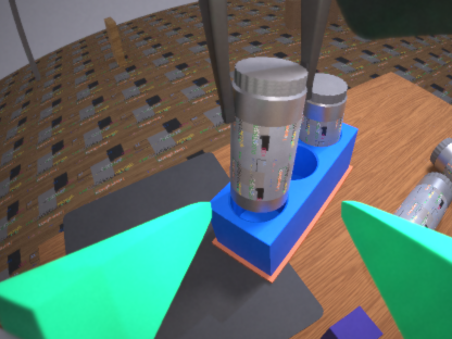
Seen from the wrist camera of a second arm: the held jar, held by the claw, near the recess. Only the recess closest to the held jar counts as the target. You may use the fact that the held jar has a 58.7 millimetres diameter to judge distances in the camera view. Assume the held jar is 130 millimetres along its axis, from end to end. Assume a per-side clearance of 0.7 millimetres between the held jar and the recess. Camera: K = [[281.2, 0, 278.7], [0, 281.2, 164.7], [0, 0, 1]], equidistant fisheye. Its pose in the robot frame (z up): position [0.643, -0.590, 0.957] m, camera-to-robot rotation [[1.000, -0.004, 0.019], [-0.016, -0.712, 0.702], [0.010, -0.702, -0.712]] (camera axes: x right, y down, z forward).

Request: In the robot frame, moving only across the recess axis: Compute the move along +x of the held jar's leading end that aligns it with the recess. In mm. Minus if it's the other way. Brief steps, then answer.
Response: Move right ≈ -1.2 mm, along [1.00, 0.09, 0.00]
Move farther from the camera ≈ 2.8 mm, along [-0.09, 1.00, 0.00]
x: -1.2 × 1.0 + 2.8 × -0.09 = -1.5 mm
So: -1.5
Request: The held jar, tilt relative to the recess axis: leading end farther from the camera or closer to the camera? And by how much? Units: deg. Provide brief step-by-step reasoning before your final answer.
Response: If it were straight, the held jar would be seen about 39° from end-on
It's seen about 46° from end-on
Its rear end leans 46 - 39 = 7° farther from the camera, so its leading end points closer to the camera
So: closer, 7°
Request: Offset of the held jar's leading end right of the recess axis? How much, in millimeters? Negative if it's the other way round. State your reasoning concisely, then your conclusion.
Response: Leading end at (259, 192), recess at (258, 197)
Gap along the axis ≈ 11.4 mm
Pushed straight in, it lands at (259, 199)
Its miss has a component of 1.2 px right
Scale that way ≈ 0.95 px/mm
Offset = 1.2 / 0.95 = 1.3 mm
So: 1.3
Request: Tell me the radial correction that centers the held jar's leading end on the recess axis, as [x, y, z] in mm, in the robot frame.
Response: [-1.5, 2.7, 0.0]
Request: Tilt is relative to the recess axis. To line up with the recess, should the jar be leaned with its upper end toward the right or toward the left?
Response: Its upper end should be leaned toward the left.
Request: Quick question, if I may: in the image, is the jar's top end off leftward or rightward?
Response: It is off 7° rightward.
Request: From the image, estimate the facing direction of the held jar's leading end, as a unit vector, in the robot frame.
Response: [-0.10, -0.12, -0.99]
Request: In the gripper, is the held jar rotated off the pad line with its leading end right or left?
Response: left
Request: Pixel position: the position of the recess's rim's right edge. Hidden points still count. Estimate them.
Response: (286, 195)
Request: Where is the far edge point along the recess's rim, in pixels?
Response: (256, 176)
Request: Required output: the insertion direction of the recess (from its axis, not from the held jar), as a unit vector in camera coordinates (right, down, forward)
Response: [-0.01, 0.70, 0.71]
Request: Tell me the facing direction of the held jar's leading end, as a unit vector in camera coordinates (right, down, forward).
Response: [-0.11, 0.78, 0.62]
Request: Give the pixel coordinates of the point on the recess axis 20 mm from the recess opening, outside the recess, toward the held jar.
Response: (257, 184)
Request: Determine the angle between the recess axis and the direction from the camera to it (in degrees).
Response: 38°
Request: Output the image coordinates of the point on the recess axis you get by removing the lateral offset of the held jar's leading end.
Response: (257, 190)
